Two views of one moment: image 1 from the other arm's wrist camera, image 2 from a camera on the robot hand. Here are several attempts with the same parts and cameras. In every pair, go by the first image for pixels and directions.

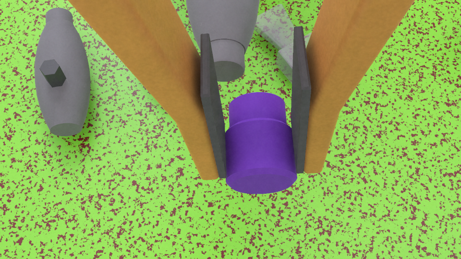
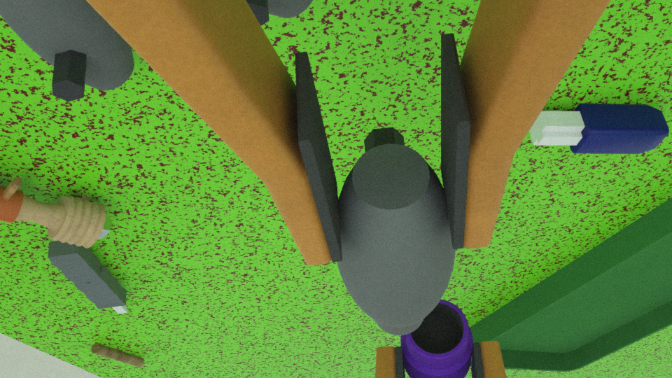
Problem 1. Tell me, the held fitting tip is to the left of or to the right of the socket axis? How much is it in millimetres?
9.1 mm left

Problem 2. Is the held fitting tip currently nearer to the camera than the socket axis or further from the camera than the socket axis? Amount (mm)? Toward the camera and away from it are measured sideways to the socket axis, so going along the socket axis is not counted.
0.6 mm further

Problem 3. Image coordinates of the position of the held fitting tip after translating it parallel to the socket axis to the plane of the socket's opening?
(225, 107)

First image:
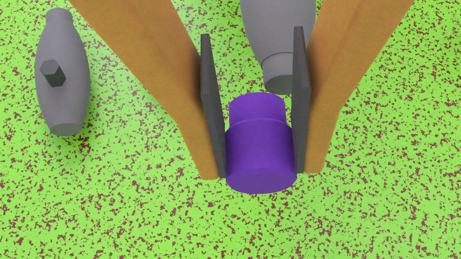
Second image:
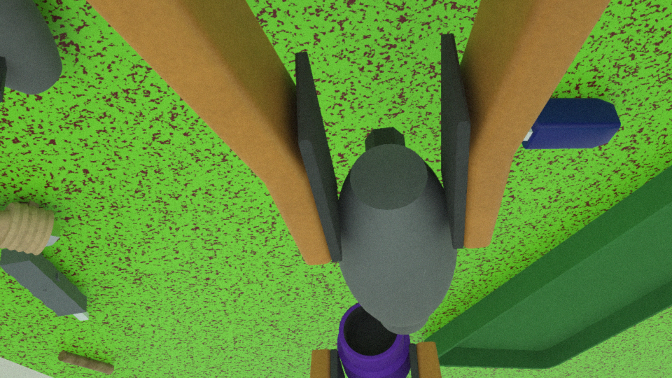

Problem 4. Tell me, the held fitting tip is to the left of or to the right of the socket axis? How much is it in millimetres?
8.7 mm right

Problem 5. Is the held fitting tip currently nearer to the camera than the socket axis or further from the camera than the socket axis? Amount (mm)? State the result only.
1.9 mm further

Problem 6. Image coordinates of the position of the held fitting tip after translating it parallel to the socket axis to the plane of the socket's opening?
(287, 105)

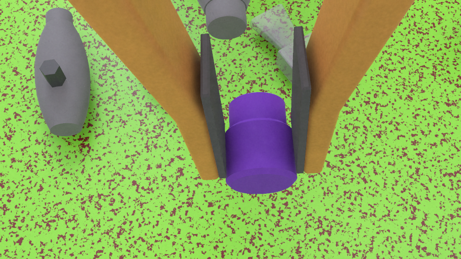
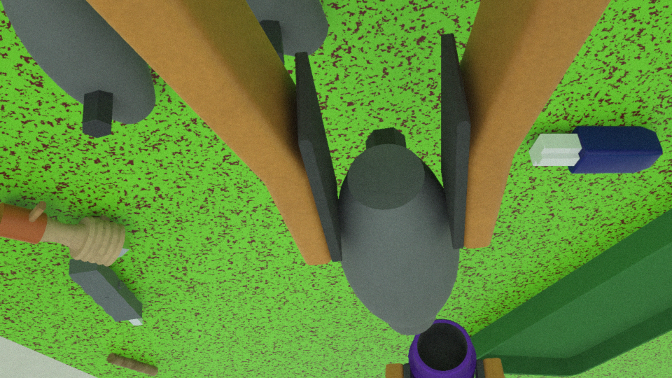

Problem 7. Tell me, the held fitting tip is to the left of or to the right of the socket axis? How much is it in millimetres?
7.7 mm left

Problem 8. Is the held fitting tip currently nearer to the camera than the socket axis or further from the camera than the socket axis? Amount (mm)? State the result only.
0.1 mm further

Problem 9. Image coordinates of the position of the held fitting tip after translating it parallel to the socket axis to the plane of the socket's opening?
(229, 106)

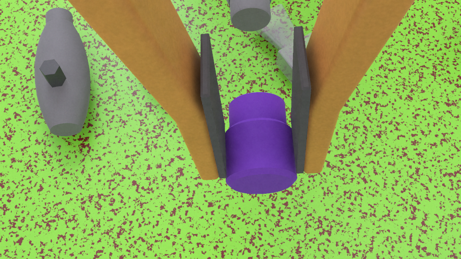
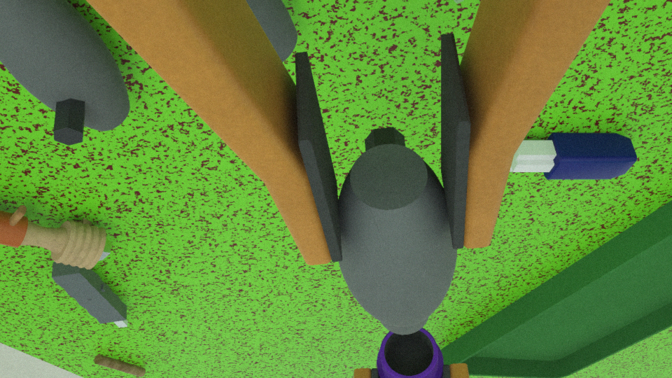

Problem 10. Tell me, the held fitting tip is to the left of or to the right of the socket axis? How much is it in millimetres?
0.1 mm left

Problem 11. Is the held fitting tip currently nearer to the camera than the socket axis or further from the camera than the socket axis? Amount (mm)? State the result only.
0.2 mm further

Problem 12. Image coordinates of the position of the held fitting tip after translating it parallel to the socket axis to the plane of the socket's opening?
(256, 105)
